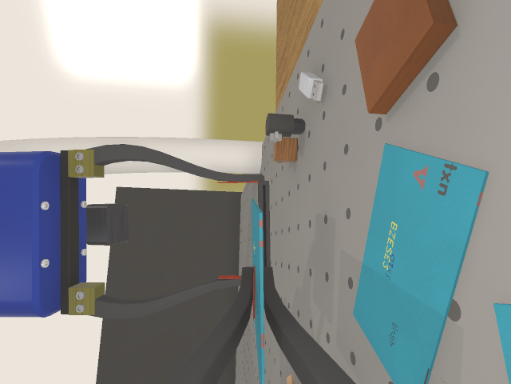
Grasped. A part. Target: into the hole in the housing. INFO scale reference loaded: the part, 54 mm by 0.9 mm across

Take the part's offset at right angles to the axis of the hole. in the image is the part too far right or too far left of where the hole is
too far left
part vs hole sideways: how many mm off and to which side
7 mm, left
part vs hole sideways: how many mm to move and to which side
7 mm, right
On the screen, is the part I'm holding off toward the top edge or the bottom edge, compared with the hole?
bottom
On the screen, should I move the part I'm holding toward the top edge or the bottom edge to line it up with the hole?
top
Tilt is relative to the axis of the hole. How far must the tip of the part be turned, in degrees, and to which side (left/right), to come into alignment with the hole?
2 degrees, right
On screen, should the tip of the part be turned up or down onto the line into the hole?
down
